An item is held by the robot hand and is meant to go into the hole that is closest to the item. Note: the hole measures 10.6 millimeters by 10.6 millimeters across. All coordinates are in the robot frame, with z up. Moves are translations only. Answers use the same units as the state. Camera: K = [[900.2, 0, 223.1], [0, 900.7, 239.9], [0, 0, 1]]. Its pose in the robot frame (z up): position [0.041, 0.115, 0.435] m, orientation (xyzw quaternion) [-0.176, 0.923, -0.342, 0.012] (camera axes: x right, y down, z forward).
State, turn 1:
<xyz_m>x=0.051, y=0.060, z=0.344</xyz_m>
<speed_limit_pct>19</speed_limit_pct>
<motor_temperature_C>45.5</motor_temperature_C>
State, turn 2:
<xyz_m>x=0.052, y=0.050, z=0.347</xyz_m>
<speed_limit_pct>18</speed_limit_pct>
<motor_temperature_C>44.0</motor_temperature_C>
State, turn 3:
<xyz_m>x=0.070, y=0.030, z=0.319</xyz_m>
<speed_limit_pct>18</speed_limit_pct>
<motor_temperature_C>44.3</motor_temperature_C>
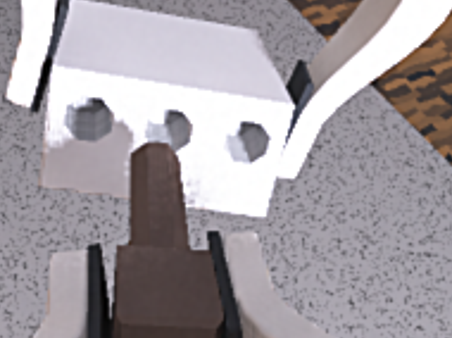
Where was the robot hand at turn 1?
x=0.051, y=0.060, z=0.344
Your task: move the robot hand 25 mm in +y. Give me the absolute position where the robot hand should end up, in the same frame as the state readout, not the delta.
x=0.070, y=0.055, z=0.319
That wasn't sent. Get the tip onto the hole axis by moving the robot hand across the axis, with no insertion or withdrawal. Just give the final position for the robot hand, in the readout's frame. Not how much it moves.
x=0.065, y=0.029, z=0.317
